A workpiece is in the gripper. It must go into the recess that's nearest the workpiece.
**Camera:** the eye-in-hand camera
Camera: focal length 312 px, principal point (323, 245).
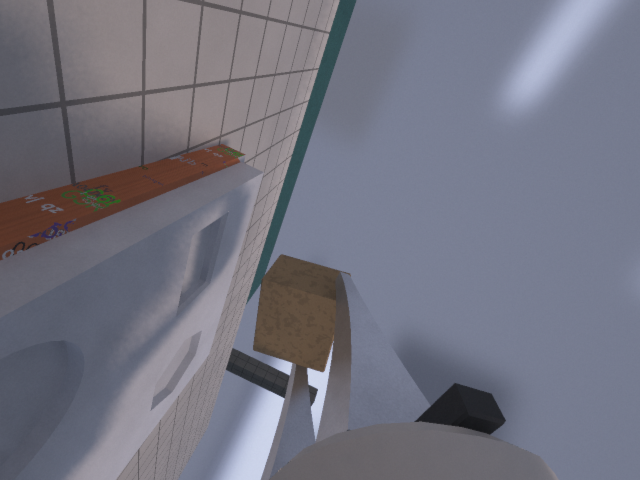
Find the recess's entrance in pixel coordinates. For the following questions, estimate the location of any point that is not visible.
(202, 263)
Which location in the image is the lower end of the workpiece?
(266, 301)
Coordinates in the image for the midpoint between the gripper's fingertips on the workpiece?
(319, 313)
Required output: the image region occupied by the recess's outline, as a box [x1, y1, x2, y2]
[179, 216, 225, 311]
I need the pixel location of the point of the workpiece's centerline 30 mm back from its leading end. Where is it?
(323, 318)
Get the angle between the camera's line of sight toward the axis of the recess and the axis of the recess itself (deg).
71 degrees
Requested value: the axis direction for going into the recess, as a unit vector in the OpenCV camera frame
[-0.90, -0.43, 0.02]
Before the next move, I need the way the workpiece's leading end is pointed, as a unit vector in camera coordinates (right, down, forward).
[-0.96, -0.27, 0.10]
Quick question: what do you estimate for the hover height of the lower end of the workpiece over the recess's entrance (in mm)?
35.8 mm
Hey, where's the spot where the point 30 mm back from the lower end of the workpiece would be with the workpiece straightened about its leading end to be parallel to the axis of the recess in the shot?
(320, 327)
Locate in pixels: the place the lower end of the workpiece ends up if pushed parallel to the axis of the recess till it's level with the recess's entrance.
(202, 270)
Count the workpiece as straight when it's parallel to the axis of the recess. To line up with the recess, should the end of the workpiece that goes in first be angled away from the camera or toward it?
toward
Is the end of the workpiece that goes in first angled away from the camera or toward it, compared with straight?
away
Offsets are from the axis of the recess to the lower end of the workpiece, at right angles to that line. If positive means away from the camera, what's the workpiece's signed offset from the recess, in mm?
+5.1 mm
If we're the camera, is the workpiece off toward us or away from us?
away from us
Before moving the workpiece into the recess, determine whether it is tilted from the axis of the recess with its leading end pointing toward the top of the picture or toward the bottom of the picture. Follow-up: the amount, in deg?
down, 8 degrees
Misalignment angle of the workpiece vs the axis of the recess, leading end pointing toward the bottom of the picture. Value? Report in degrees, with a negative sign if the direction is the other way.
+8
